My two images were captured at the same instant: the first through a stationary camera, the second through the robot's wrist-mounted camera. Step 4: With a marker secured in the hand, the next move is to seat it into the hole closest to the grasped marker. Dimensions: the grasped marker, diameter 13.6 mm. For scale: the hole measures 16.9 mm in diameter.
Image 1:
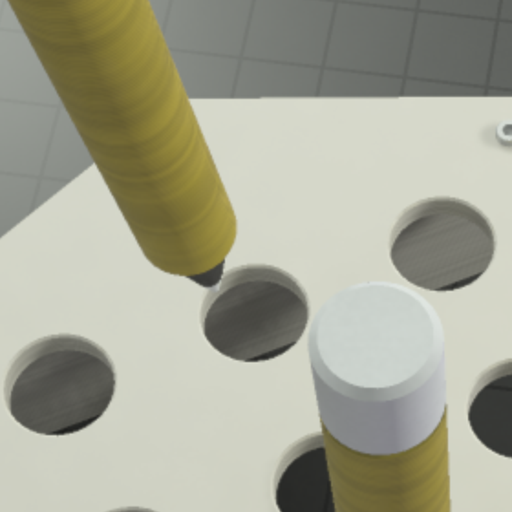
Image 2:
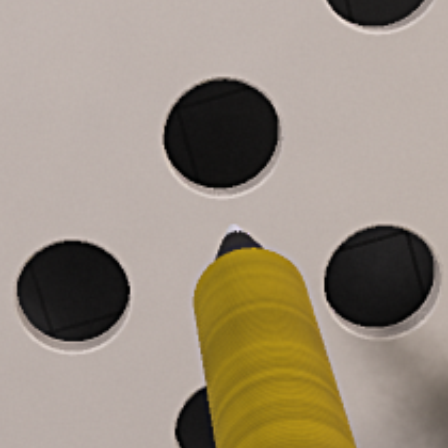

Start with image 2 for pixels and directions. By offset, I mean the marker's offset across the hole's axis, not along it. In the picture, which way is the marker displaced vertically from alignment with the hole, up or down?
Down
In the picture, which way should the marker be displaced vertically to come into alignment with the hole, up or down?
Up
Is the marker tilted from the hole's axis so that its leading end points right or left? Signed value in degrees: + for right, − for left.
-0.9
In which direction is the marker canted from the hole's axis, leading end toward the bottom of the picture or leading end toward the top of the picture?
Up
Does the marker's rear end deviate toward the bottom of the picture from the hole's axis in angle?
Yes
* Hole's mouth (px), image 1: (254, 313)
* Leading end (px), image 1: (214, 288)
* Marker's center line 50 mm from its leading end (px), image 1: (143, 136)
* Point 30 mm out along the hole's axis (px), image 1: (232, 211)
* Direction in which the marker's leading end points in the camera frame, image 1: [0.01, 0.29, 0.96]
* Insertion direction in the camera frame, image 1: [-0.03, 0.41, 0.91]
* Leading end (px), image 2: (233, 228)
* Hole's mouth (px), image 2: (223, 138)
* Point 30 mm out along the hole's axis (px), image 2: (241, 188)
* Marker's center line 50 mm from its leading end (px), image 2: (278, 419)
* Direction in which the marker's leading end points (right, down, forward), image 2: [0.00, -0.40, 0.92]
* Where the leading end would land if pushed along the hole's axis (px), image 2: (221, 191)
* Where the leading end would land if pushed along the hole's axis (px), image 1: (230, 352)
